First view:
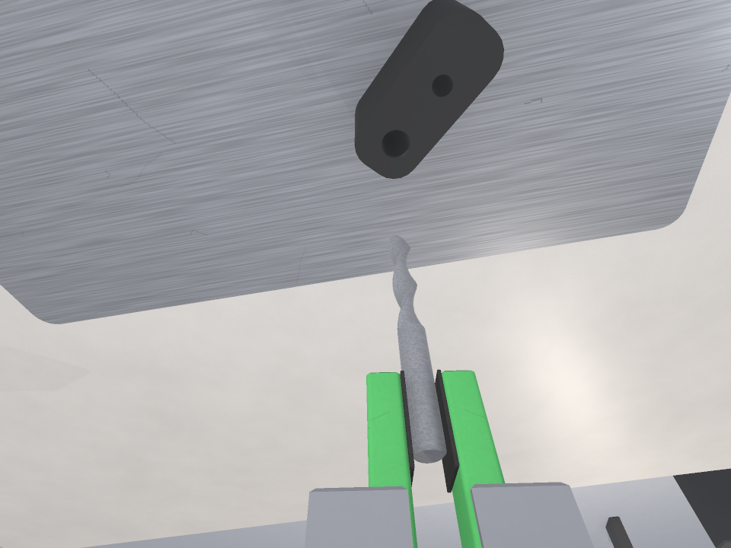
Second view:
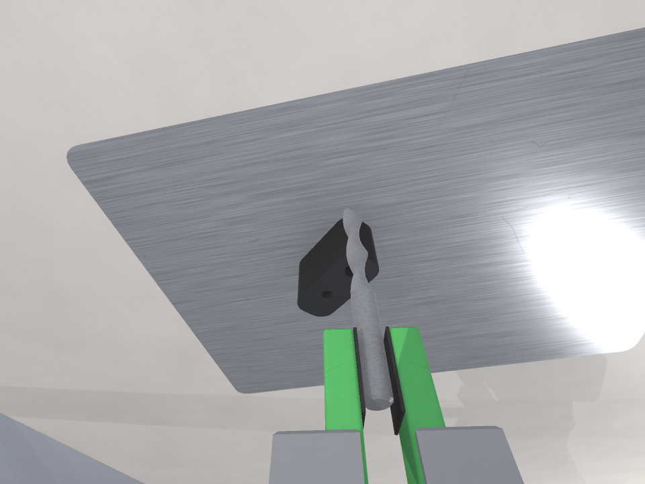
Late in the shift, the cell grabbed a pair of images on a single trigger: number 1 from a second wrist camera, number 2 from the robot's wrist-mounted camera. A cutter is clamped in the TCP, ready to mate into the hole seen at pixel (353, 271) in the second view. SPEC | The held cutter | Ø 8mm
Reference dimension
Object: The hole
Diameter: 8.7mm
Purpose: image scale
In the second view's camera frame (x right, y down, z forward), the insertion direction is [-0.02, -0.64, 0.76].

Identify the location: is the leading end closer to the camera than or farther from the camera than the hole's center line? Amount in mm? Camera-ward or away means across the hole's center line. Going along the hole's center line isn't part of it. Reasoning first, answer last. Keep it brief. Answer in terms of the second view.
The second view: leading end at [351, 214], hole at [353, 271]
The first view: leading end at [398, 240], hole at [395, 144]
Let g be the gap along the axis, d the offset away from the second view's camera, and s the offset to the right in the second view
s ≈ 2.7 mm
In the second view it looks -24.3 mm out along the axis: 0.71 g + 0.7 d - 0.01 s = -24.3
In the first view it looks 33.9 mm out along the axis: 0.38 g - 0.92 d - 0.08 s = 33.9
Solving: g = 1.7 mm, d = -36.4 mm
So: Closer, 36.4 mm

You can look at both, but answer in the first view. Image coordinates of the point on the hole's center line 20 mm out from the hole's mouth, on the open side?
[400, 172]

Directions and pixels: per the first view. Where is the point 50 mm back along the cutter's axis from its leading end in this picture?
[413, 345]

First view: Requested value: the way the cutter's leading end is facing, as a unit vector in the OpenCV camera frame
[-0.02, -0.64, 0.76]

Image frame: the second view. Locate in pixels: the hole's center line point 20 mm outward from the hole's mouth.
[356, 302]

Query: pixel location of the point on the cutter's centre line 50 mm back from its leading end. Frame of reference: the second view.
[364, 306]

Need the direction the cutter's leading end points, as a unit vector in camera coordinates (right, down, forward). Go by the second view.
[-0.02, -0.64, 0.76]

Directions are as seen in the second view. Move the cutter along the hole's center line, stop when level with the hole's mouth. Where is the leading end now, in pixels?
[351, 211]

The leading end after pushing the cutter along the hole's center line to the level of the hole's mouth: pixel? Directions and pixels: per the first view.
[398, 238]
